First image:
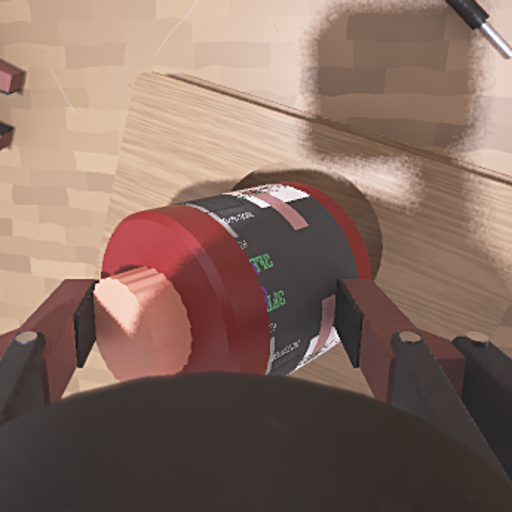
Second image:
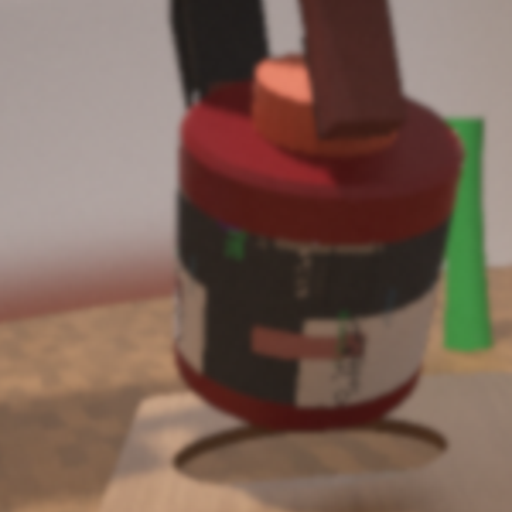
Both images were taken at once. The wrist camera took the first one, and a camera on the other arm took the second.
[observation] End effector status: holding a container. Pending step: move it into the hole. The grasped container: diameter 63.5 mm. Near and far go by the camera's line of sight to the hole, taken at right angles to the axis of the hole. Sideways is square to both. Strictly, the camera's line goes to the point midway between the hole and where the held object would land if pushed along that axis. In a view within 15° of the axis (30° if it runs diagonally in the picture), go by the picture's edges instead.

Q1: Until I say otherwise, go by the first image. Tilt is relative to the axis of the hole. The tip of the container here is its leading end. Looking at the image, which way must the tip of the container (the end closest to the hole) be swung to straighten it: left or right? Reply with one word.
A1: left
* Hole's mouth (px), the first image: (294, 244)
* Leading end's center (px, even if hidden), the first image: (298, 263)
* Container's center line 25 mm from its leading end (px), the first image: (253, 281)
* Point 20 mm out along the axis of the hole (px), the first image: (284, 259)
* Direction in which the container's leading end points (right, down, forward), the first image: [0.72, -0.17, 0.67]
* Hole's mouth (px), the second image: (309, 447)
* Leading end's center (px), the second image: (297, 359)
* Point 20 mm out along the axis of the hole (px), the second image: (304, 373)
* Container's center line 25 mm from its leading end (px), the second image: (306, 279)
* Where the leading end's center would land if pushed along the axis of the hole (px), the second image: (302, 443)
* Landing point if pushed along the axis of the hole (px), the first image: (307, 245)

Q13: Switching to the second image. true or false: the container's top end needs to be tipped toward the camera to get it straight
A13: false

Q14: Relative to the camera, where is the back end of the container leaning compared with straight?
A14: Toward the camera
